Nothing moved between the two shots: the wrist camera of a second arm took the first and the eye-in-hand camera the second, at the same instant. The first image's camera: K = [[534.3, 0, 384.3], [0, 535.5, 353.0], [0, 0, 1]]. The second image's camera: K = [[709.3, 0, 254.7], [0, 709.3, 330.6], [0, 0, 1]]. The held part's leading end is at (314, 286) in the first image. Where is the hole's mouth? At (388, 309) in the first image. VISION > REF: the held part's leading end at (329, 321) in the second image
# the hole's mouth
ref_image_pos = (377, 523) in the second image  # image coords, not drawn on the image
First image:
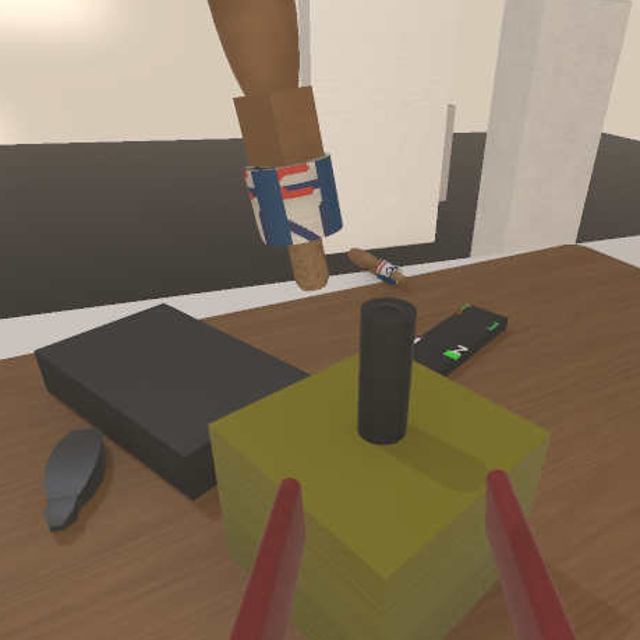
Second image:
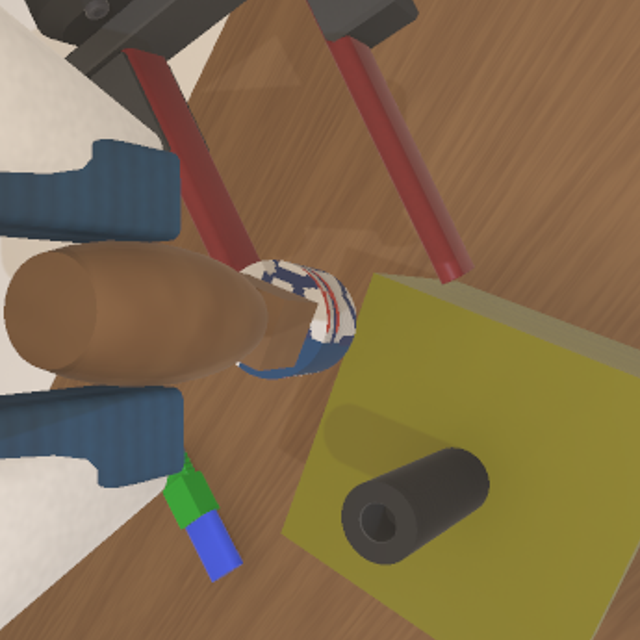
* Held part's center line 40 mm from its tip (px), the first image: (256, 20)
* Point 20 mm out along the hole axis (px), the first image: (393, 229)
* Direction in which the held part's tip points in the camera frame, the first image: [0.14, 0.87, 0.47]
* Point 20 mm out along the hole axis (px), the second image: (316, 556)
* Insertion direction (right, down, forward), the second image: [0.58, -0.02, 0.81]
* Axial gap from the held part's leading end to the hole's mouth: 19 mm
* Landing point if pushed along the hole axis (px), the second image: (387, 320)
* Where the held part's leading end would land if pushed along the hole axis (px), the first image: (316, 376)

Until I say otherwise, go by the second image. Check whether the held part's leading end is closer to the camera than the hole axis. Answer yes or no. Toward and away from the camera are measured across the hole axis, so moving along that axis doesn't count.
Yes

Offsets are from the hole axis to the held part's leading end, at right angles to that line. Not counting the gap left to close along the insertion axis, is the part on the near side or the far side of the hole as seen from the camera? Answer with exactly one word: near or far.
near

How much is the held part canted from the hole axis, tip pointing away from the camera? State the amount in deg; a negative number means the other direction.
11

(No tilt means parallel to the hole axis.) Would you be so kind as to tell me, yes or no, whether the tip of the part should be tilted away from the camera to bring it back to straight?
No

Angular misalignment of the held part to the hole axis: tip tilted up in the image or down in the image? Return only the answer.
Up

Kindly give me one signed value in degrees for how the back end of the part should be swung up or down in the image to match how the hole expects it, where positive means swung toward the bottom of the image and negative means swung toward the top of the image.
-2°

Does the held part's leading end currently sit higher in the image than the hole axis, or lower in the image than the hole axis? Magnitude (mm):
Higher, 31 mm

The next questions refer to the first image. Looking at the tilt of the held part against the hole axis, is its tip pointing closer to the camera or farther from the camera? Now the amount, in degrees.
Closer, 3 deg

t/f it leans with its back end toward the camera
false
